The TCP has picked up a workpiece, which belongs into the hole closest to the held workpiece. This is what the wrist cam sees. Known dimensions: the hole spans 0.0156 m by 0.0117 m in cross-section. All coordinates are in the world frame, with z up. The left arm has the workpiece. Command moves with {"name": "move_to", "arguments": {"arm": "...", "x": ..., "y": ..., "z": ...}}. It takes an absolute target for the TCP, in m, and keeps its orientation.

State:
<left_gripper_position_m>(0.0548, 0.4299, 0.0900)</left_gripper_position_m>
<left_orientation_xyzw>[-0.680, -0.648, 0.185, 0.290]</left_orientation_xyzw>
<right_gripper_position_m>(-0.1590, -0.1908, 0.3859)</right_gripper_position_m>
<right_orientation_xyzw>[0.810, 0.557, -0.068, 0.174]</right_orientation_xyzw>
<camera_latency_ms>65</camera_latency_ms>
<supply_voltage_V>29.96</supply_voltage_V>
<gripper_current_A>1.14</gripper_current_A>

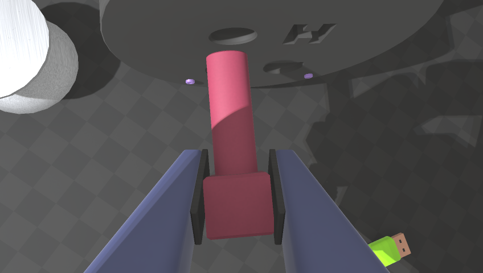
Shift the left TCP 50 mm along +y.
{"name": "move_to", "arguments": {"arm": "left", "x": 0.0548, "y": 0.4799, "z": 0.0900}}
